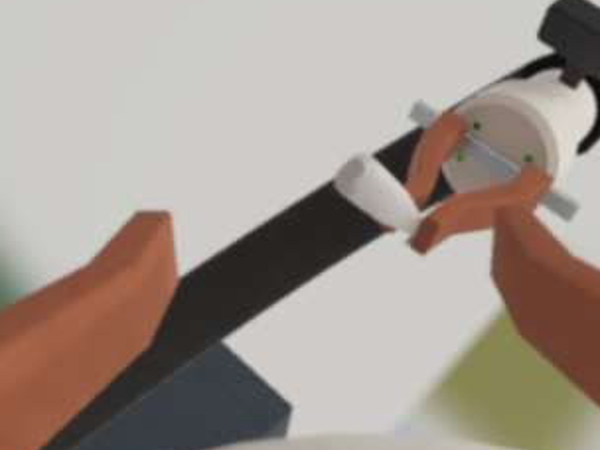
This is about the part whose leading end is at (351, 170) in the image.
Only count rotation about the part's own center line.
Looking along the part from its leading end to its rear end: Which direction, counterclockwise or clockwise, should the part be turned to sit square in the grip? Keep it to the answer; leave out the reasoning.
counterclockwise
